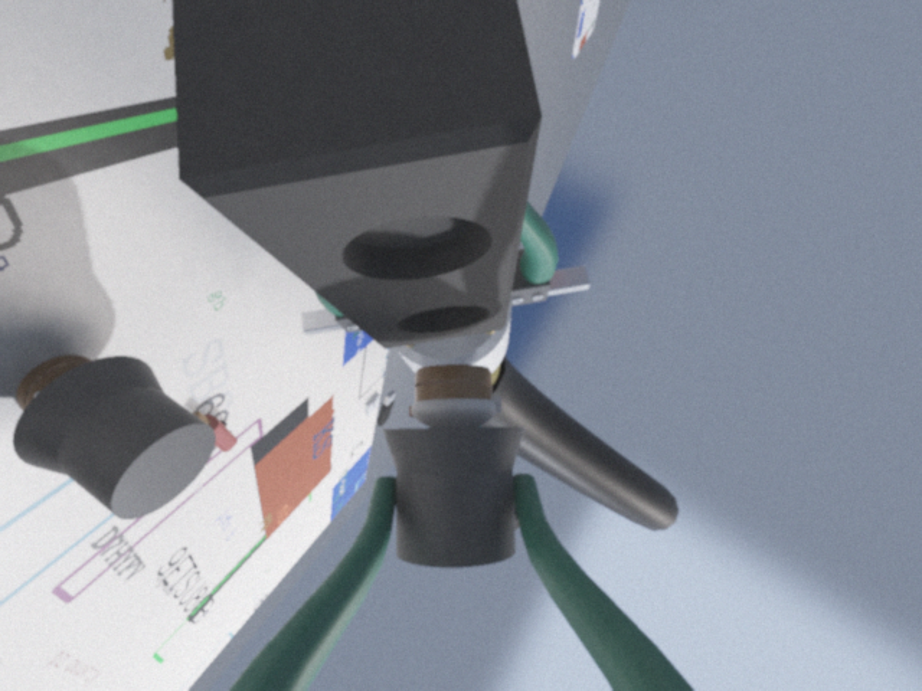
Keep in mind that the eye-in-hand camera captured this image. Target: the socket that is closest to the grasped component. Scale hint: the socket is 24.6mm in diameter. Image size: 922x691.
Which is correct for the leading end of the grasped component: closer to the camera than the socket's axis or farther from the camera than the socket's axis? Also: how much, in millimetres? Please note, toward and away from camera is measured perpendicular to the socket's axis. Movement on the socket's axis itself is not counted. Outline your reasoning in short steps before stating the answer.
Leading end at (453, 369), socket at (444, 320)
Gap along the axis ≈ 11.2 mm
Pushed straight in, it lands at (447, 332)
Its miss has a component of 12.2 px farther from the camera
Scale that way ≈ 0.86 px/mm
Offset = 12.2 / 0.86 = 14.2 mm
Final answer: farther, 14.2 mm
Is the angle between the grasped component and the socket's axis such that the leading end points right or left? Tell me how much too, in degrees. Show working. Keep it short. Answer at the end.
Leading end at (453, 369)
30 mm back along its center line: (454, 477)
If it were straight, that would be at (469, 476)
The difference has a component of 14.8 px left
At about 3.63 px/mm, that's 14.8 / 3.63 = 4.1 mm
Its rear end leans asin(4.1 / 30) = 8° that way, so its leading end points right
Final answer: right, 8°
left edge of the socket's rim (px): (397, 327)
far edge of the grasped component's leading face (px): (454, 374)
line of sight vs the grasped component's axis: 82°
